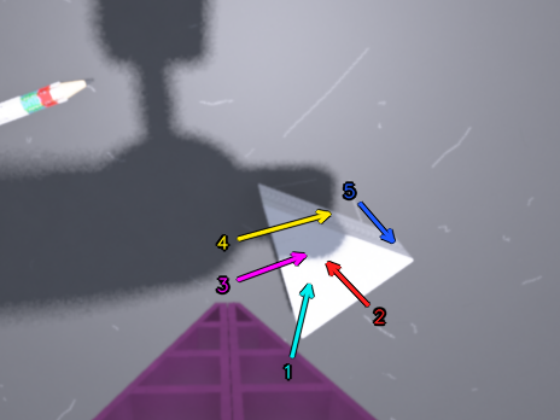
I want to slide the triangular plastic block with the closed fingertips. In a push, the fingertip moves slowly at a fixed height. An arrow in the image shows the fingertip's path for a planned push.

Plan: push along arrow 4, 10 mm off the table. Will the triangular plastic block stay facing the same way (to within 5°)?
No
